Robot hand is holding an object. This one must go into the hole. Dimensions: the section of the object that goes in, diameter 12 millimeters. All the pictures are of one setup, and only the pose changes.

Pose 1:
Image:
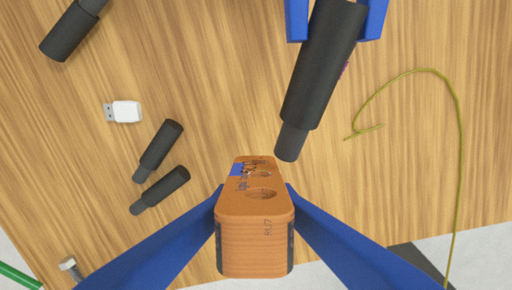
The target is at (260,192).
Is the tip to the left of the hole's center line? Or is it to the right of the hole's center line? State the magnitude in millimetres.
Right, 10.4 mm
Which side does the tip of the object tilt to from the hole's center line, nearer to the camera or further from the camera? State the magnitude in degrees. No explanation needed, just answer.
Further, 26°
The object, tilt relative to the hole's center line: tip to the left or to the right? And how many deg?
Left, 15°

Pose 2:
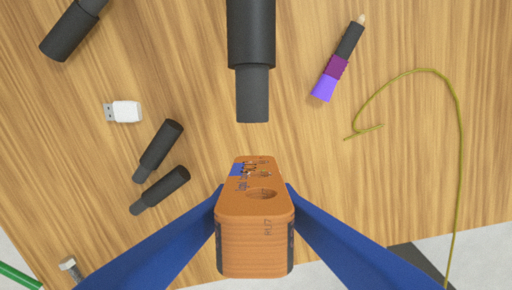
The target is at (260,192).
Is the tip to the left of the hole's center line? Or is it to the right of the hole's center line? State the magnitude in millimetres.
Left, 2.8 mm
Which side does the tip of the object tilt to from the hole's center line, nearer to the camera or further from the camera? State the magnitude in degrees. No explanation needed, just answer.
0°
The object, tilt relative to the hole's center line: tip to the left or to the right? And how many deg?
0°

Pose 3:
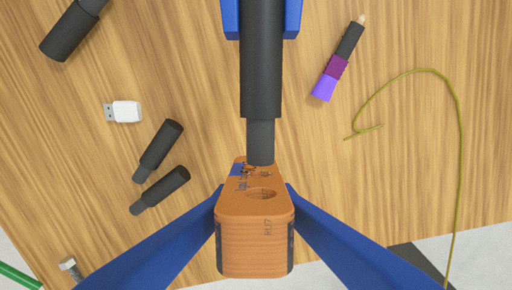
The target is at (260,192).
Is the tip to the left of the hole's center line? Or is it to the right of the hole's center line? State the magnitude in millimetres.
Left, 0.1 mm
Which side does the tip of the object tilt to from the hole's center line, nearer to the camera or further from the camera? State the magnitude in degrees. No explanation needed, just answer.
Further, 2°
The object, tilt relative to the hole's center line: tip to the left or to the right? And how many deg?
Left, 1°

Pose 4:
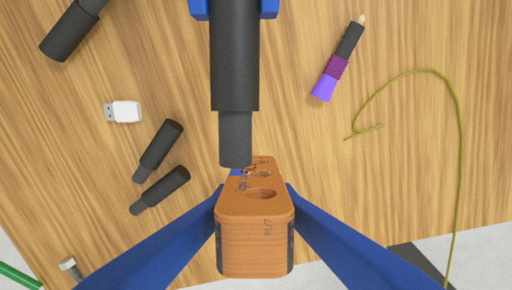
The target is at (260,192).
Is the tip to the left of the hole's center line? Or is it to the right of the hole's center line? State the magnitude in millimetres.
Left, 9.2 mm
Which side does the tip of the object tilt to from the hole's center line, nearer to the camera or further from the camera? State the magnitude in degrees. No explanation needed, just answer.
0°
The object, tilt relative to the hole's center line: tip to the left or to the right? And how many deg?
Left, 1°

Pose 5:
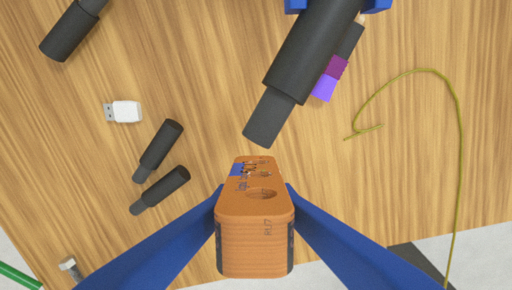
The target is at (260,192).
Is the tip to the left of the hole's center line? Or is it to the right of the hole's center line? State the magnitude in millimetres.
Left, 1.8 mm
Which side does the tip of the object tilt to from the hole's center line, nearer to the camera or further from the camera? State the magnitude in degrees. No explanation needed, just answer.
Further, 1°
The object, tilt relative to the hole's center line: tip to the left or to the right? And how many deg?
Left, 30°

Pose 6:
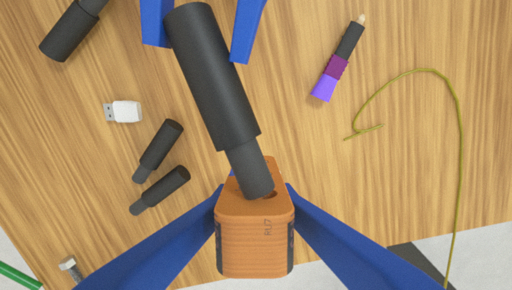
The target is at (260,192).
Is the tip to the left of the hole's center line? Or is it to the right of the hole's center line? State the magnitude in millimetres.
Left, 0.3 mm
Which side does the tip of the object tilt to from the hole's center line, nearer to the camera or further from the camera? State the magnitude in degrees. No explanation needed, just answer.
Nearer, 1°
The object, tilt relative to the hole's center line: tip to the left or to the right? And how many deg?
Right, 21°

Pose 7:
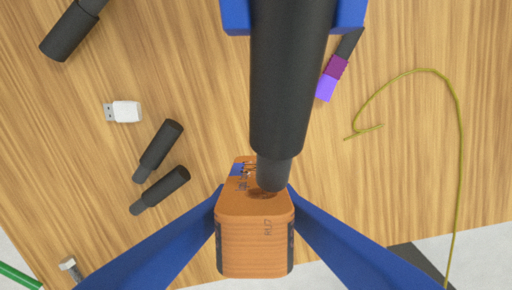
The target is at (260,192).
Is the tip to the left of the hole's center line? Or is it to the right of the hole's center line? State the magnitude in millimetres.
Right, 4.2 mm
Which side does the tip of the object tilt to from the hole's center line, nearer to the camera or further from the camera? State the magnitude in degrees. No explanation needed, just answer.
Further, 34°
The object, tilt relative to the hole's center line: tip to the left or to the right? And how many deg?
Left, 3°

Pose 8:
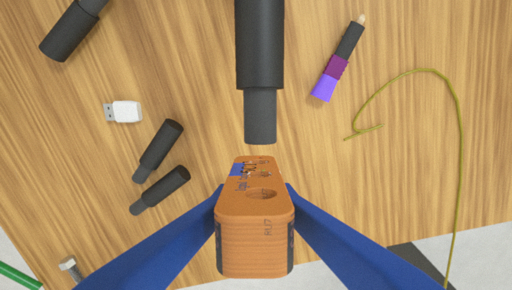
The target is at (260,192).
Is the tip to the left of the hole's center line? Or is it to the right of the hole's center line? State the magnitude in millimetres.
0.0 mm
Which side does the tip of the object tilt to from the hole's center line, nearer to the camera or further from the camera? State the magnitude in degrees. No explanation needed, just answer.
0°
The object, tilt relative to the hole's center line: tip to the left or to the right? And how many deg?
0°
